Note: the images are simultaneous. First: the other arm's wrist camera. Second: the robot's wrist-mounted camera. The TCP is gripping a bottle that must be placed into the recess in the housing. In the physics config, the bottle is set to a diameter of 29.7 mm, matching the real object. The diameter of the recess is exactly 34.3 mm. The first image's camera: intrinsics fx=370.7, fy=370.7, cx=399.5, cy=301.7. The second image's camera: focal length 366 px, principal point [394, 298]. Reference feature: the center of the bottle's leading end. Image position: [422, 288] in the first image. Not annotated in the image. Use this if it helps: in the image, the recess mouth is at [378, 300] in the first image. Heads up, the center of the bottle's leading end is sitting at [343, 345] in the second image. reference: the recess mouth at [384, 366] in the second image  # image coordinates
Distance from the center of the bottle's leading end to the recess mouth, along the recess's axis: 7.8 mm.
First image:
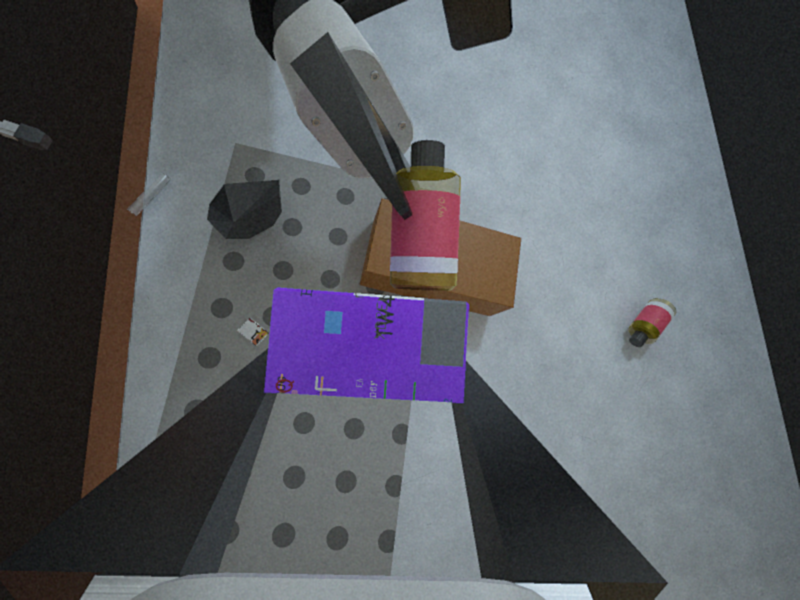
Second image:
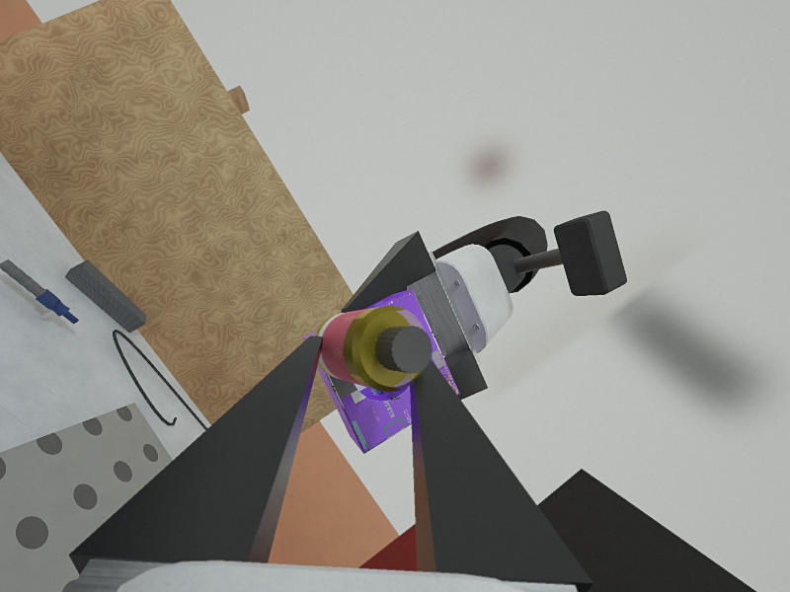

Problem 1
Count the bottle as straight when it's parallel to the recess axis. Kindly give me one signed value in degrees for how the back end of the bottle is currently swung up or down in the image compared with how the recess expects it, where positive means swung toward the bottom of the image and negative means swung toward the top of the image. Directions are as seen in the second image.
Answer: -3°

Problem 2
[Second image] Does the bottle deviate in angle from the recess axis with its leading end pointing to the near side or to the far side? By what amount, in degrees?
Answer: 8° to the near side

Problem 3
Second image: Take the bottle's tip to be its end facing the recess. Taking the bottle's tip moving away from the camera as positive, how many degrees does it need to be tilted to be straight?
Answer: 8°

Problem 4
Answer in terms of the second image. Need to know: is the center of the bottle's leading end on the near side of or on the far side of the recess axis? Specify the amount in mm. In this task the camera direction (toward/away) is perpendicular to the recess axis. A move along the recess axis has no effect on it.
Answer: 24.3 mm to the near side

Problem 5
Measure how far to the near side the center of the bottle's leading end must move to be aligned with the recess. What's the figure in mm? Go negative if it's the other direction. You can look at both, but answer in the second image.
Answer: -24.3
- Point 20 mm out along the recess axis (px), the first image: [382, 251]
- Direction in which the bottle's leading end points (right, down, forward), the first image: [-0.03, 1.00, 0.09]
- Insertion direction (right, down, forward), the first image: [-0.07, 1.00, -0.06]
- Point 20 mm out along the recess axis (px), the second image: [397, 370]
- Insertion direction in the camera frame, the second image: [-0.33, 0.08, 0.94]
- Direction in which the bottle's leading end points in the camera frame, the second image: [-0.47, 0.09, 0.88]
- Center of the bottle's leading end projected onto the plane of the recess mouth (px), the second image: [340, 344]
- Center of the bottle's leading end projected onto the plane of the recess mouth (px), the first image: [421, 306]

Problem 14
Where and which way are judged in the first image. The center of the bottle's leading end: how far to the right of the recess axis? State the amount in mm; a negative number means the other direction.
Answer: 18.3

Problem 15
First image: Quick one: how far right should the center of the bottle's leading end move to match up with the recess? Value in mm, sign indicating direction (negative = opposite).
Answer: -18.3
